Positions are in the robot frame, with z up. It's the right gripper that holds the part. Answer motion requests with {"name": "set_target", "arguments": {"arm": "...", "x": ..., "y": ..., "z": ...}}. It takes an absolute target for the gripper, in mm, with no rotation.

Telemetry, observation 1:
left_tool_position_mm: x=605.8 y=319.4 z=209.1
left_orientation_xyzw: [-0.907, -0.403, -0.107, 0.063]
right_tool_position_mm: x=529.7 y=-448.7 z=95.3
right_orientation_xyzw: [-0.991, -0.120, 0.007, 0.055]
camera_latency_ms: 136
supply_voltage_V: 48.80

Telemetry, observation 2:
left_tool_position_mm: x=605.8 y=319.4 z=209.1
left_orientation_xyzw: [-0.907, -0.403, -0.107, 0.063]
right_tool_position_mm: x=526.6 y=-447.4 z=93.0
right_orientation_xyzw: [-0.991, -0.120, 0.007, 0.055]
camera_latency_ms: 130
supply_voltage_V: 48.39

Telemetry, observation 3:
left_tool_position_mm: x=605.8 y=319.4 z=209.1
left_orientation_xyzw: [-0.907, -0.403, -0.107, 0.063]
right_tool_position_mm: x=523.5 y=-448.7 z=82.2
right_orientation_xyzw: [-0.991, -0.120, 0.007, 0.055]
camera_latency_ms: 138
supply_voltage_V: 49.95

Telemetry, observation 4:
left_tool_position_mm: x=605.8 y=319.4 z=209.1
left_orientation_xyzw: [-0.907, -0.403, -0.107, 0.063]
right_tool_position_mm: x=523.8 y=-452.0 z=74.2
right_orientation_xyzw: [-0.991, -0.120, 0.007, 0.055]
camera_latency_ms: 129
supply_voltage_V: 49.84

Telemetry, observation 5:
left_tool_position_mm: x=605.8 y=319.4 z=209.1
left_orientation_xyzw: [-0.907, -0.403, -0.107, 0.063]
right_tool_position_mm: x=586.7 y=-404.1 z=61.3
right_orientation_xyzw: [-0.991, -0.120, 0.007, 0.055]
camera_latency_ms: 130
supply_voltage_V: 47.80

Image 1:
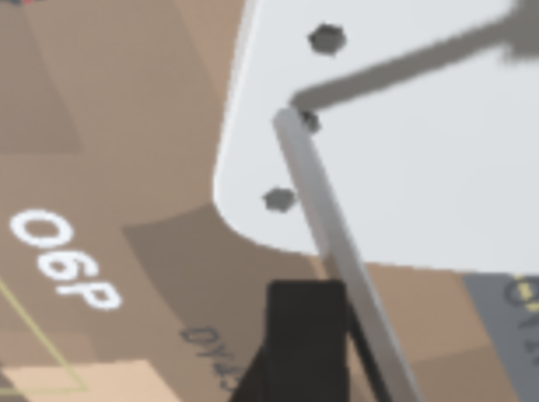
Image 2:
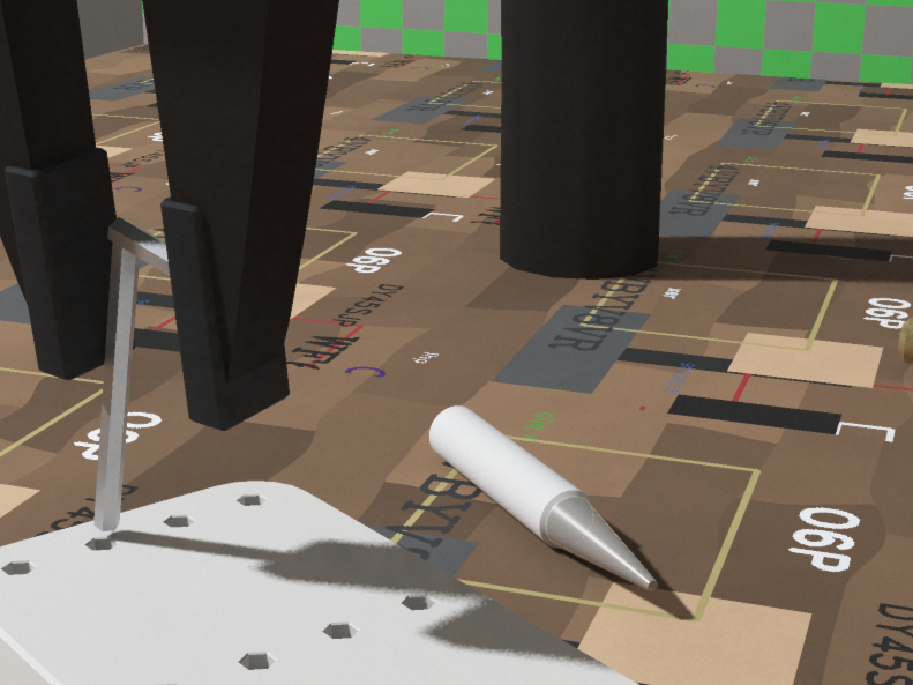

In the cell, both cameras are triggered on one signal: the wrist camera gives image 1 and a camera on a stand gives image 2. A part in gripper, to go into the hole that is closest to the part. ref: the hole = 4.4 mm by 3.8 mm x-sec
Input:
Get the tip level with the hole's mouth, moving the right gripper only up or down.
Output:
{"name": "set_target", "arguments": {"arm": "right", "x": 586.7, "y": -404.1, "z": 59.9}}
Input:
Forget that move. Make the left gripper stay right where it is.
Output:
{"name": "set_target", "arguments": {"arm": "left", "x": 605.8, "y": 319.4, "z": 209.1}}
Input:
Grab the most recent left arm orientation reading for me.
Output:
[-0.907, -0.403, -0.107, 0.063]
